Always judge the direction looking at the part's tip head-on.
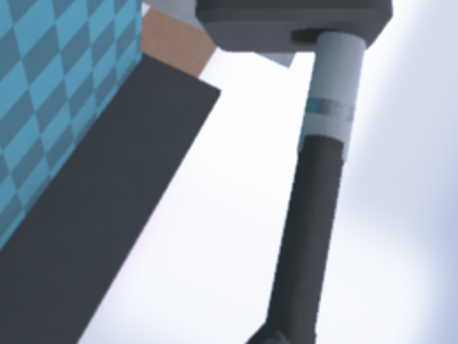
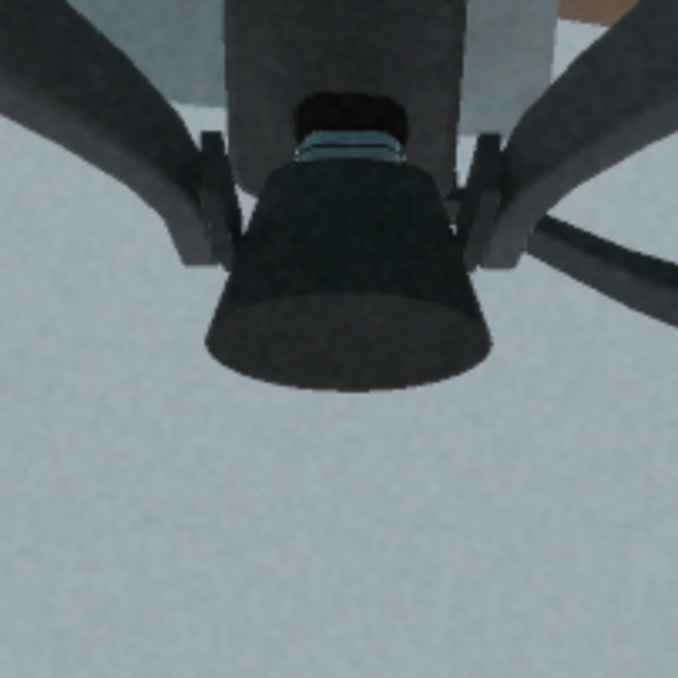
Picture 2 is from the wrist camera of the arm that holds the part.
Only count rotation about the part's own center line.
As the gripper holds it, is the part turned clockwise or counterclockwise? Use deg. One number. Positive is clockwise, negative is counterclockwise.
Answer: 0.0
